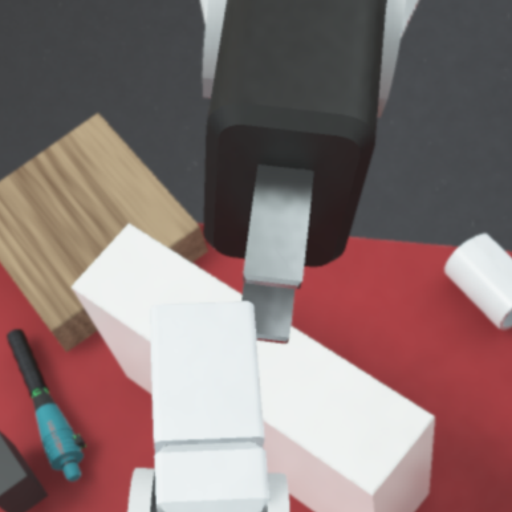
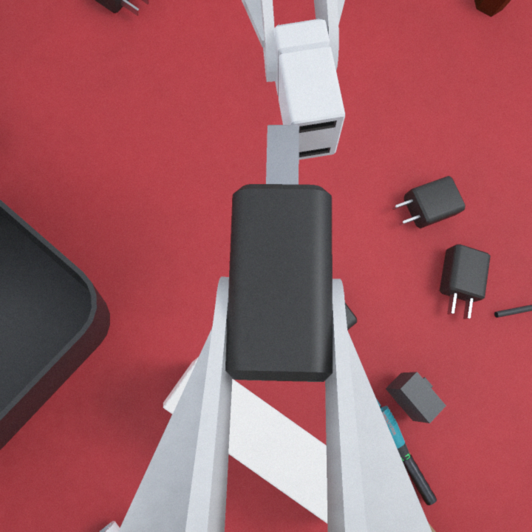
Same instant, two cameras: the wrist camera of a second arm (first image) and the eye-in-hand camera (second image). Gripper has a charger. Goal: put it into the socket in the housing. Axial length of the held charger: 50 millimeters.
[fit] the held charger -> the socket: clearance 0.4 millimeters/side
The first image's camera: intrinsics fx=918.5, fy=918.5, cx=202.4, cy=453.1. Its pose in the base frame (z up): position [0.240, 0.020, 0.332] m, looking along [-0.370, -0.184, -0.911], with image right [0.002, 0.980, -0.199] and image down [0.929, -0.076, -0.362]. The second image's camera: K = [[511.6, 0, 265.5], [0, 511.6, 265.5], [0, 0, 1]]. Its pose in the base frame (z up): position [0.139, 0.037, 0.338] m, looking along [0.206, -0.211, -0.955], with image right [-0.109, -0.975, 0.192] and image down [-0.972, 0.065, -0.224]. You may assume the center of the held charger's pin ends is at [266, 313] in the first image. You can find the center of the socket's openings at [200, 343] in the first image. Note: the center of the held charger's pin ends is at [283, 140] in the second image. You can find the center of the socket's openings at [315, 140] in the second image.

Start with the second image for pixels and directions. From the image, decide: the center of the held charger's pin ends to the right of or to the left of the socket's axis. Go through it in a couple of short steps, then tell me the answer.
Tip at [283, 140], socket at [315, 140]
Gap along the axis ≈ 1.0 mm
Pushed straight in, it lands at [282, 136]
Its miss has a component of 31.9 px to the left
Scale that way ≈ 4.62 px/mm
Offset = 31.9 / 4.62 = 6.9 mm
Answer: left

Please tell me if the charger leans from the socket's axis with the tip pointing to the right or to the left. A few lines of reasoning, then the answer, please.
Tip at [283, 140]
50 mm back along its center line: [278, 380]
If it were straight, that would be at [325, 377]
The difference has a component of 46.3 px to the left
At about 5.19 px/mm, that's 46.3 / 5.19 = 8.9 mm
Its back end leans asin(8.9 / 50) = 10° that way, so its tip points to the right
Answer: right

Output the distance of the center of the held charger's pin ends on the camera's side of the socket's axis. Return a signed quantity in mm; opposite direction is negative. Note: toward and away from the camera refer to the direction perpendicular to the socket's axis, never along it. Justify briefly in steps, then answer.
The second image: tip at [283, 140], socket at [315, 140]
The first image: tip at [266, 313], socket at [200, 343]
Let g be the gap along the axis, d the offset away from the second image's camera, and s the offset to the right in the second image
s ≈ -6.9 mm
In the second image it looks -1.5 mm out along the axis: 0.91 g + 0.42 d + 0.01 s = -1.5
In the first image it looks 2.9 mm out along the axis: 0.88 g - 0.47 d + 0.08 s = 2.9
Solving: g = 1.0 mm, d = -5.5 mm
Answer: 5.5

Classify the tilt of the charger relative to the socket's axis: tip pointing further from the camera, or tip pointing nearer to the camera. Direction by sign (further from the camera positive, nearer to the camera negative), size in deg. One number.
2

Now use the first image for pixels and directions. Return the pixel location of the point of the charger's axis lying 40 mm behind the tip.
[299, 42]

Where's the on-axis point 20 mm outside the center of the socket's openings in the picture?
[192, 201]

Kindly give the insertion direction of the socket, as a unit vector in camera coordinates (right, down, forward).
[0.05, 0.93, -0.36]

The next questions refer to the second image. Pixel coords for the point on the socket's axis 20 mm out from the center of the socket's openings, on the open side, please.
[332, 225]

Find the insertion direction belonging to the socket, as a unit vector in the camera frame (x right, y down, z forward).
[-0.16, -0.96, 0.21]

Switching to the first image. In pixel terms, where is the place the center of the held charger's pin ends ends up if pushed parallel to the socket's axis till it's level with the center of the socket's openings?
[267, 321]

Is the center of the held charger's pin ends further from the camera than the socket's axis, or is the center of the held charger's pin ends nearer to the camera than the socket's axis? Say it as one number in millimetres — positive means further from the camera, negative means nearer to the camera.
-4.0

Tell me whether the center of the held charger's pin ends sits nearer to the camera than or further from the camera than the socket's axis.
nearer
